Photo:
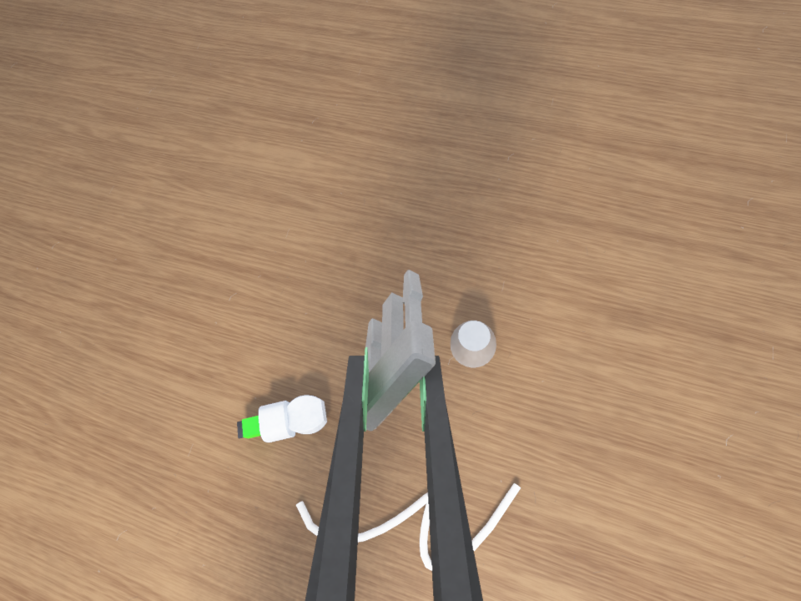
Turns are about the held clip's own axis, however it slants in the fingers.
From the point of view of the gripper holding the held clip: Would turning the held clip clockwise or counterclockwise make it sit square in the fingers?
Counterclockwise
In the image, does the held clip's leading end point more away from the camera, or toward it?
Away
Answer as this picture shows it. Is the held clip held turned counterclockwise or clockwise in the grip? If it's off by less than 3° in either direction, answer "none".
Clockwise
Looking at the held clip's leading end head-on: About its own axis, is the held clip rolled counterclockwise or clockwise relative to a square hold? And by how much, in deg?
Counterclockwise, 31°
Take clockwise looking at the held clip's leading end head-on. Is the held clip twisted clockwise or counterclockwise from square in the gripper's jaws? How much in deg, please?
Counterclockwise, 31°
